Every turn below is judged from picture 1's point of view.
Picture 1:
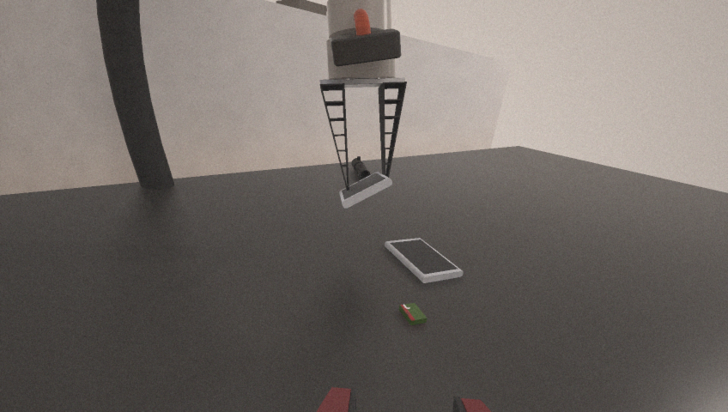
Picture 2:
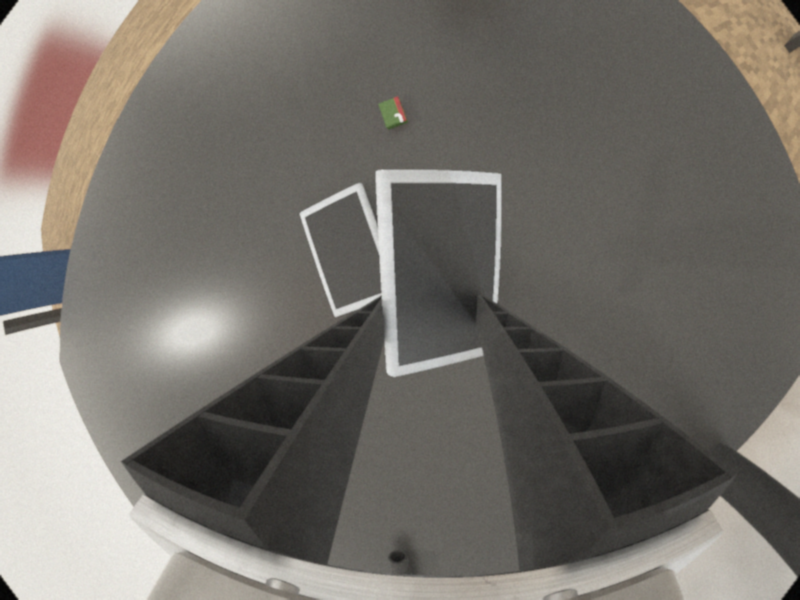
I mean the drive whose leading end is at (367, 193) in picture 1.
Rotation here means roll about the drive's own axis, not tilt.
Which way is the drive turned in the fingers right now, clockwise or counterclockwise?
Counterclockwise
